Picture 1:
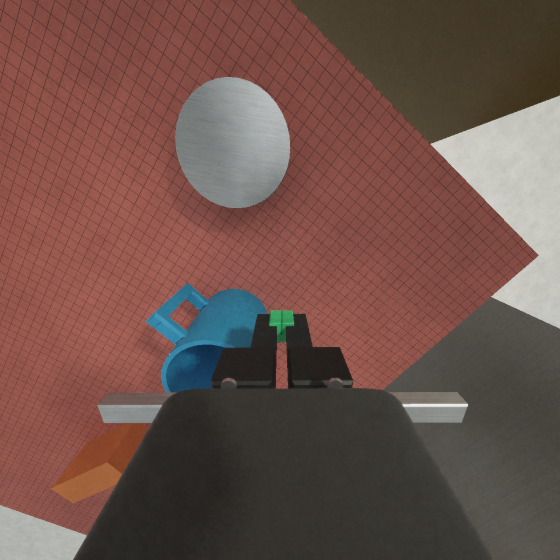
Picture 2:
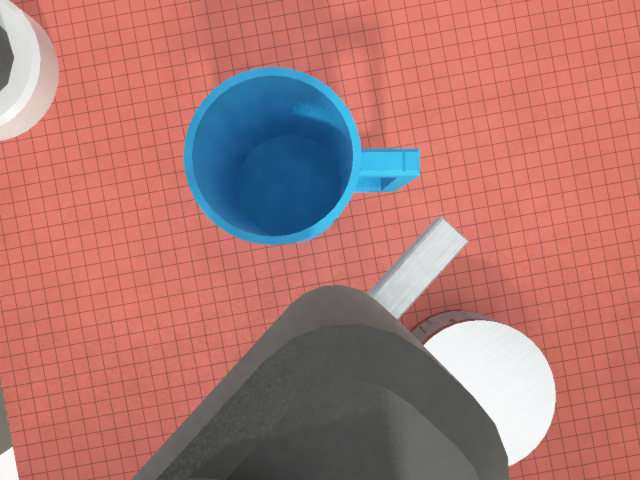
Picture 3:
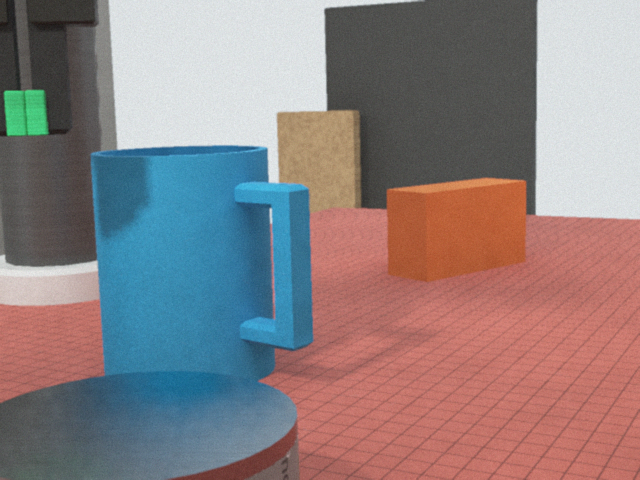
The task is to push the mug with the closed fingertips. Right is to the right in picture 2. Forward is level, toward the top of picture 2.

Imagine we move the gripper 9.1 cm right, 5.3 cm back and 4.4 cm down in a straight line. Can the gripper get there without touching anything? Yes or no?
Yes
